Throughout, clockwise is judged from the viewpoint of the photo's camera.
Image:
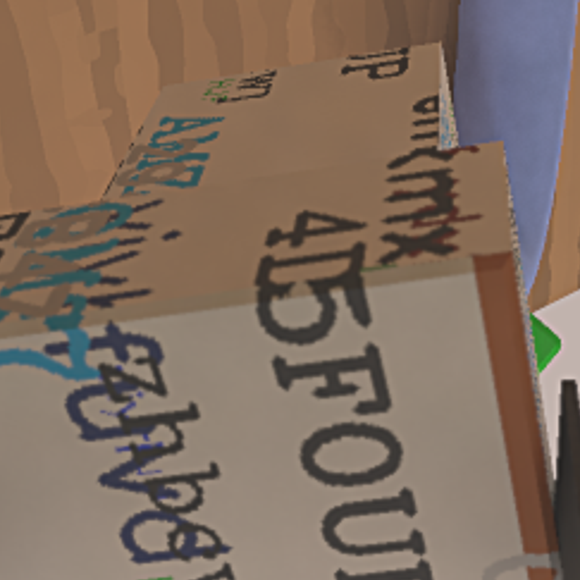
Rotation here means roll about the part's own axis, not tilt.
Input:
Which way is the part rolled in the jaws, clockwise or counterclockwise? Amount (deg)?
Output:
Counterclockwise, 9°
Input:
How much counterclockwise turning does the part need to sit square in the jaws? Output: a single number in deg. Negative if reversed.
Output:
-9
